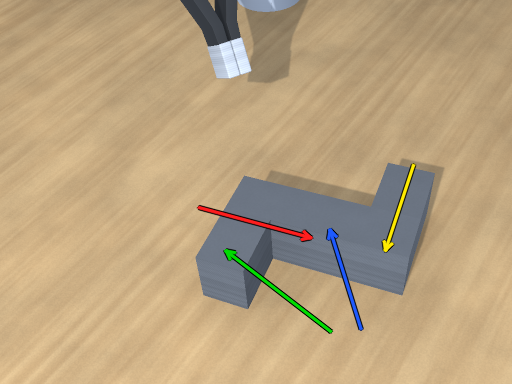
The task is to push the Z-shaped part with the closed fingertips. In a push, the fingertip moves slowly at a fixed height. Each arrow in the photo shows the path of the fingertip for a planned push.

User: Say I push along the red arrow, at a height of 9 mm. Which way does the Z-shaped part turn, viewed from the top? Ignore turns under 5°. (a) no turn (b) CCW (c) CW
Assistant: a
